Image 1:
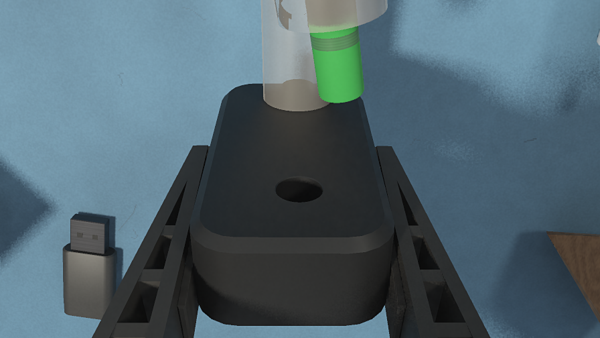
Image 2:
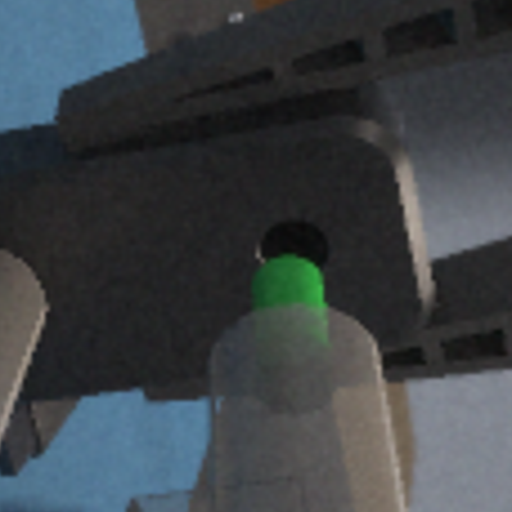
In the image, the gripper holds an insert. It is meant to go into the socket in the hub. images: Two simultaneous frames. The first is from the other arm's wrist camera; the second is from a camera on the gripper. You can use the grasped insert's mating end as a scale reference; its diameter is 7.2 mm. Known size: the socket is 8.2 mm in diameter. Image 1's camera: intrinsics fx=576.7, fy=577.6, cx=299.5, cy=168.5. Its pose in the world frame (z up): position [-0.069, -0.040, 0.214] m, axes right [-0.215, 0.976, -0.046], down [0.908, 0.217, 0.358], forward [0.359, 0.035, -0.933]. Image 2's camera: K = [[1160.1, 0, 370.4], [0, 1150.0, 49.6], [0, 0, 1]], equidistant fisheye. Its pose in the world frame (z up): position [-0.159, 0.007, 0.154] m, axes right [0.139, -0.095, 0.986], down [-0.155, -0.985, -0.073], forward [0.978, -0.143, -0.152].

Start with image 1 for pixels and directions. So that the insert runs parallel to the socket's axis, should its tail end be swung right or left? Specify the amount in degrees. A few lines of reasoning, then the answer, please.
Tip at (341, 92)
10 mm back along its center line: (334, 31)
If it were straight, that would be at (344, 29)
The difference has a component of 10.8 px left
At about 6.8 px/mm, that's 10.8 / 6.8 = 1.6 mm
Its tail end leans asin(1.6 / 10) = 9° that way, so its tip points right
=> 9° right
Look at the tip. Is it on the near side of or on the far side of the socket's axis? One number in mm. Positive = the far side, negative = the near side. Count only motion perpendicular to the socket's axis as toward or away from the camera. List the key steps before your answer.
Image 1: tip at (341, 92), socket at (299, 188)
Image 2: tip at (286, 282), socket at (293, 250)
Let g be the gap along the axis, d the offset away from image 1's camera, and s the offset to the right in image 1
s ≈ 6.5 mm
In image 1 it looks 15.0 mm out along the axis: 0.84 g + 0.54 d - 0.02 s = 15.0
In image 2 it looks -0.6 mm across the axis (right is positive): -0.98 d - 0.18 s = -0.6
Solving: g = 18.4 mm, d = -0.6 mm
=> -0.6
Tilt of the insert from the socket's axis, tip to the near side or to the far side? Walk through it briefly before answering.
If it were straight, the insert would be seen about 67° from end-on
It's seen about 65° from end-on
Its tail end leans 67 - 65 = 2° to the near side, so its tip points to the far side
=> far side
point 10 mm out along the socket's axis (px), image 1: (299, 137)
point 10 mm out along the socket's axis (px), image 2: (292, 293)
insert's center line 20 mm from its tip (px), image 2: (298, 421)
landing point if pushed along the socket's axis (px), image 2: (290, 202)
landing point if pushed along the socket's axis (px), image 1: (336, 191)
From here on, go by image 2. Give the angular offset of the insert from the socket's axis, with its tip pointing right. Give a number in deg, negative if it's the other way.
-4
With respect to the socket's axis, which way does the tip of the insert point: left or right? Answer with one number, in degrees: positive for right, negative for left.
-4
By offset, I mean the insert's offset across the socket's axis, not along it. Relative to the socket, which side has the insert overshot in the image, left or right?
Left
